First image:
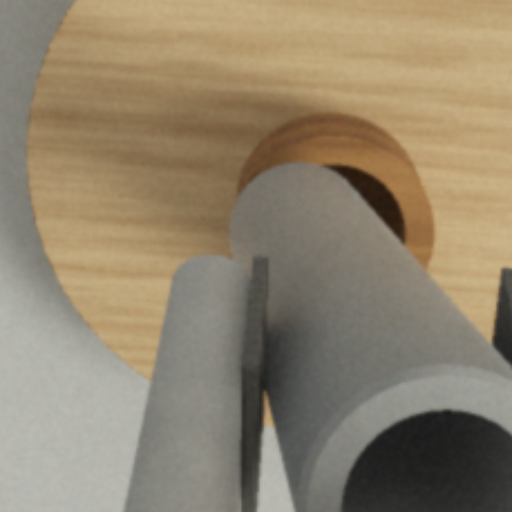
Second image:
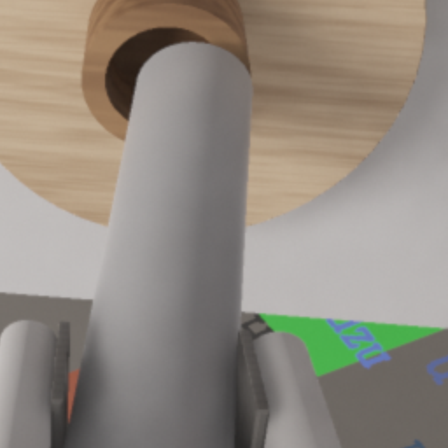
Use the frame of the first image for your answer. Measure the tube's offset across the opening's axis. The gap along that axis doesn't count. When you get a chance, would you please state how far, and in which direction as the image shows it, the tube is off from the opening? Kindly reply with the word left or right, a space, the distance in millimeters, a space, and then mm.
left 5.4 mm
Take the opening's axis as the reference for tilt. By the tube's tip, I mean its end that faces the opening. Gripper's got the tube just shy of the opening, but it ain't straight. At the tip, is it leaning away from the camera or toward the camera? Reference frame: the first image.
Away
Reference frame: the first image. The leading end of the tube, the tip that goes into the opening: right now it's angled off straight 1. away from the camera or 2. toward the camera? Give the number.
1
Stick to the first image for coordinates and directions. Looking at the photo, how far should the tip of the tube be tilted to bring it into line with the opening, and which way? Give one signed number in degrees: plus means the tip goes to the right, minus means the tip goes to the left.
6°
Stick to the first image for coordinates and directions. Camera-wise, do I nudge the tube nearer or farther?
farther
